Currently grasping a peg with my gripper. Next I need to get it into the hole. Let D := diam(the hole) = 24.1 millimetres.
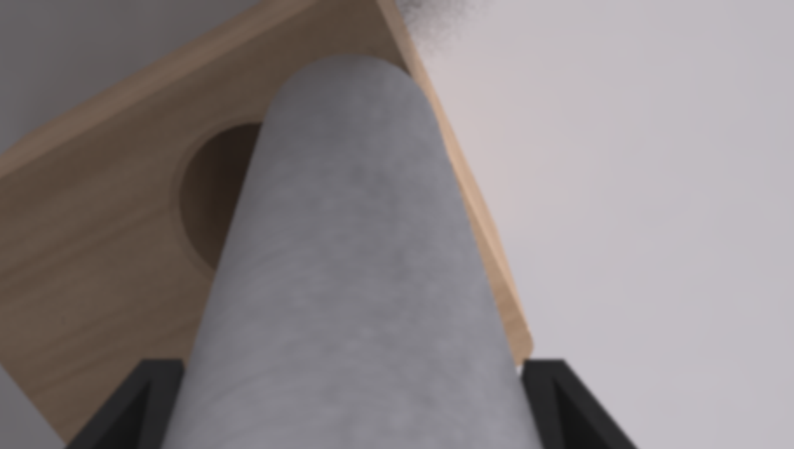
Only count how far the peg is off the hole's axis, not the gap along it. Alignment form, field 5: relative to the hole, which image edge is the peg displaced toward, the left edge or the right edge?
Right edge
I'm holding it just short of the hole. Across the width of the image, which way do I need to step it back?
To the left.
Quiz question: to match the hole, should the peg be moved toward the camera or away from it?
Away from it
